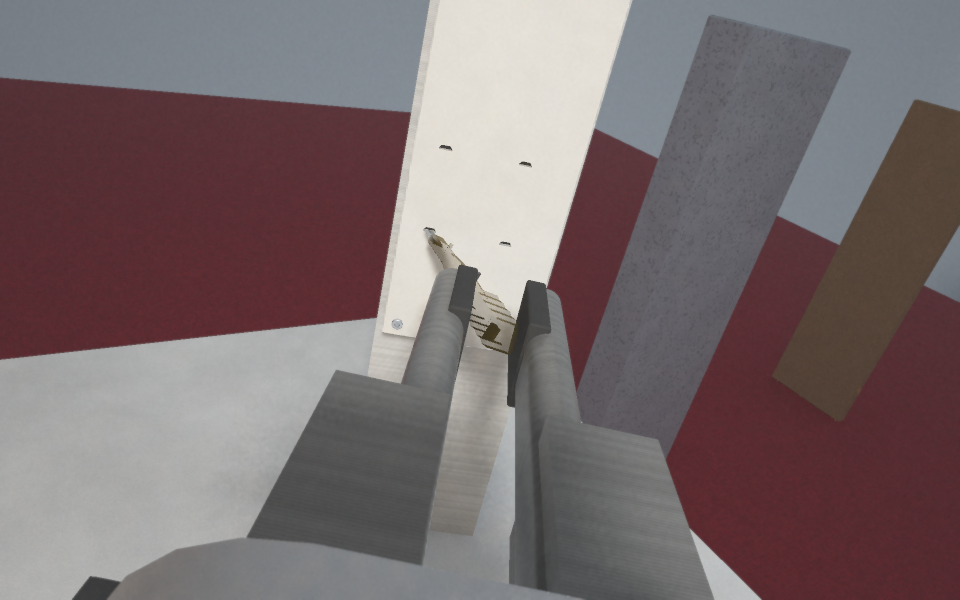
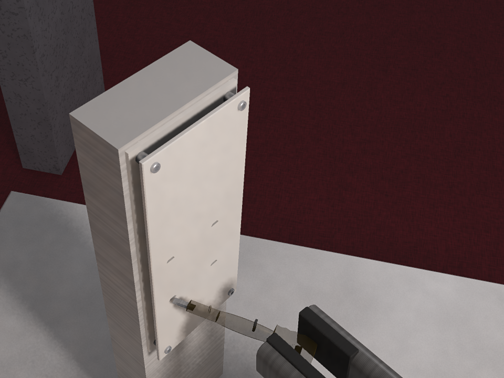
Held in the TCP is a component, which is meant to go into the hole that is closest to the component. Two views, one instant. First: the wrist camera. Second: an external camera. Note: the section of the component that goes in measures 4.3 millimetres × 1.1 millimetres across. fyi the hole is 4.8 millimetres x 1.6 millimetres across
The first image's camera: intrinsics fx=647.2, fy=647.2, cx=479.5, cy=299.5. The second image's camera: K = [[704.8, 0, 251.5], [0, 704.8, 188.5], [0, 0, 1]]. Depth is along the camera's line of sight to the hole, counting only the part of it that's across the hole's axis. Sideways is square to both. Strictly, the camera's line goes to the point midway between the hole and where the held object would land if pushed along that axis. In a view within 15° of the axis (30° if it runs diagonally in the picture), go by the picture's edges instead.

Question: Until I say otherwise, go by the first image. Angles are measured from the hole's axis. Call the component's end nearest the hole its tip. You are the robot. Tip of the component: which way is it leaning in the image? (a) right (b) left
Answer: b
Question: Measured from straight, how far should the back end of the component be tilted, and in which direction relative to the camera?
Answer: 4°, toward the camera
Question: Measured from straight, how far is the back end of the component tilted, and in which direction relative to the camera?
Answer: 4°, away from the camera
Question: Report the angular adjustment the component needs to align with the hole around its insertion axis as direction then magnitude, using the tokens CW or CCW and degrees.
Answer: CCW 20
